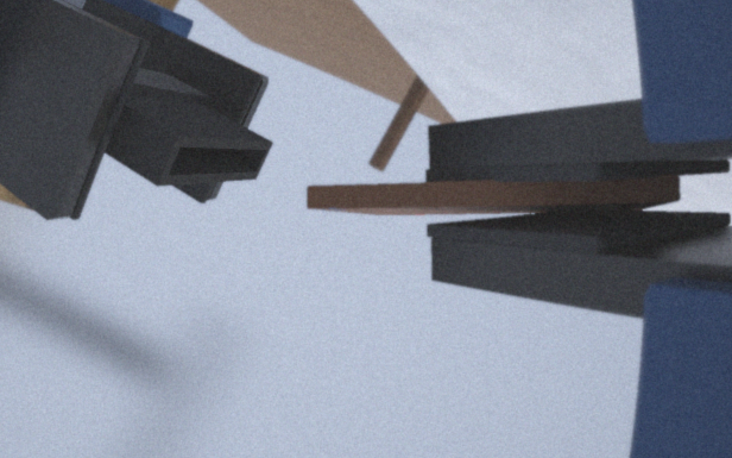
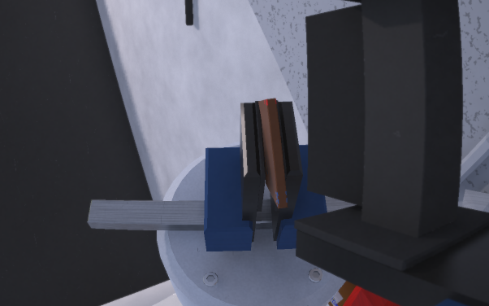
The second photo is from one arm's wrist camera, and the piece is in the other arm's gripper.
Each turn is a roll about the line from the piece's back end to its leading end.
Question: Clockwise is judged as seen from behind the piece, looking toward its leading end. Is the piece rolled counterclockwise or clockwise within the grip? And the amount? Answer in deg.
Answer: Clockwise, 5.4 degrees

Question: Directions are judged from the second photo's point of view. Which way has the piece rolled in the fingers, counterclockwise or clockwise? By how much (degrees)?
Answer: Counterclockwise, 5.4 degrees
